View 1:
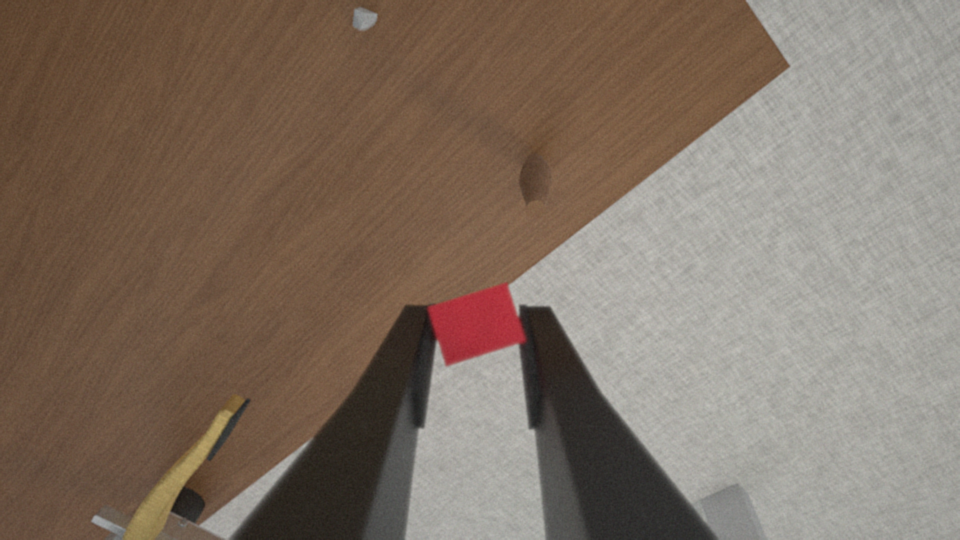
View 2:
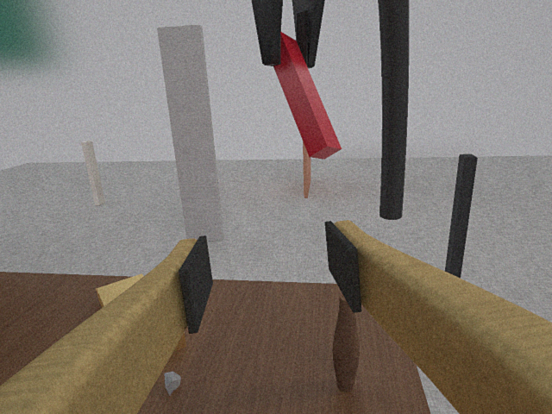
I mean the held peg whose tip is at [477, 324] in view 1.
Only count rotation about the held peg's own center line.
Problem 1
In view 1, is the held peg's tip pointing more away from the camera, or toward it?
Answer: Away
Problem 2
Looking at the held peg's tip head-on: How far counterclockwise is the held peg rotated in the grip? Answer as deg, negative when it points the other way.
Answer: -18
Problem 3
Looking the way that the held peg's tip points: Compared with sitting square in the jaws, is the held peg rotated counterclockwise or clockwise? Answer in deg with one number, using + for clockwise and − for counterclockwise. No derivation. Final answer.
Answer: -18
